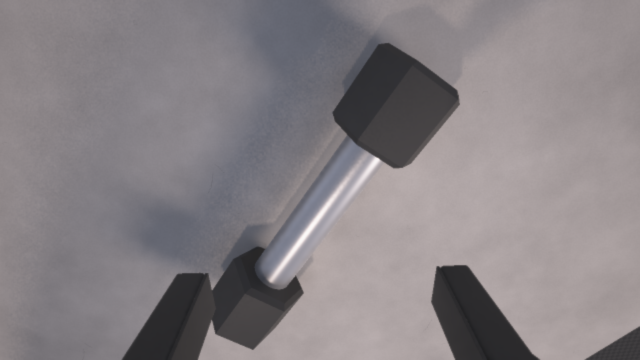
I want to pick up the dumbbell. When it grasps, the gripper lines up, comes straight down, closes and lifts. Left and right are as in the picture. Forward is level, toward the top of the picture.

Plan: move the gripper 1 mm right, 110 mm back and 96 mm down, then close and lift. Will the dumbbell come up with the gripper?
No.

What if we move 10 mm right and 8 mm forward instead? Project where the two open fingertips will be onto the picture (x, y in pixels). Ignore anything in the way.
(244, 267) and (473, 260)
